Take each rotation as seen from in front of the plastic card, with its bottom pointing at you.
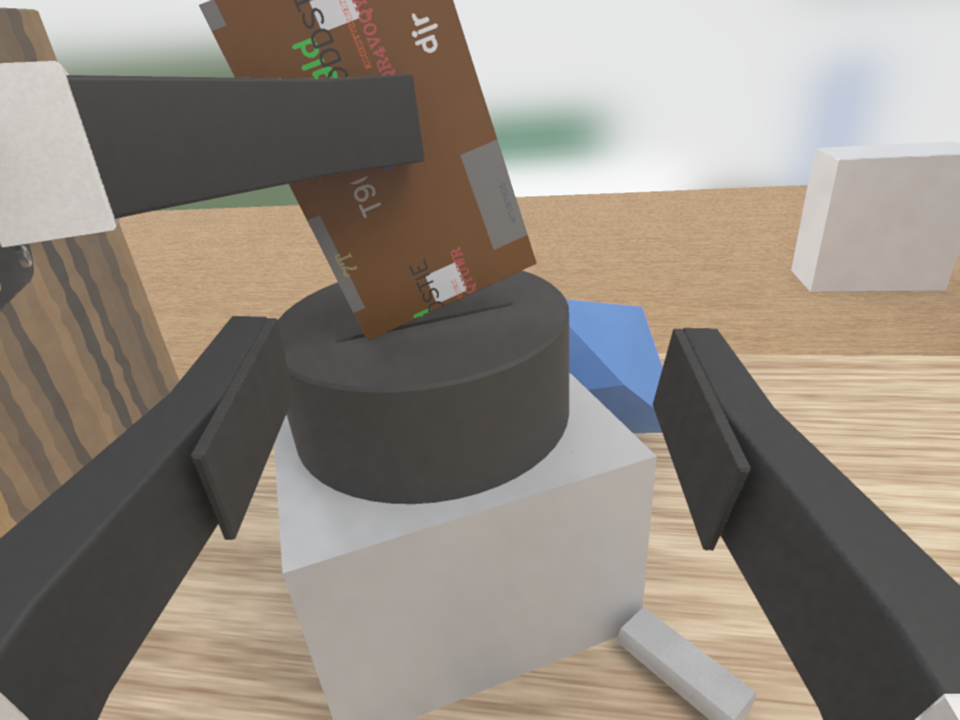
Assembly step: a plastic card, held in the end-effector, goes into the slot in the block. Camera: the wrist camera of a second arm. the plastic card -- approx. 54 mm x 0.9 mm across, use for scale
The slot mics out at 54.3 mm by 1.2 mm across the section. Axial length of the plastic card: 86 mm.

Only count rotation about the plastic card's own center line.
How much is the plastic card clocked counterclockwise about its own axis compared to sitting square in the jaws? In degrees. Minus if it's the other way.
+13
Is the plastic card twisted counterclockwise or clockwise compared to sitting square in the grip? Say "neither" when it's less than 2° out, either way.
counterclockwise
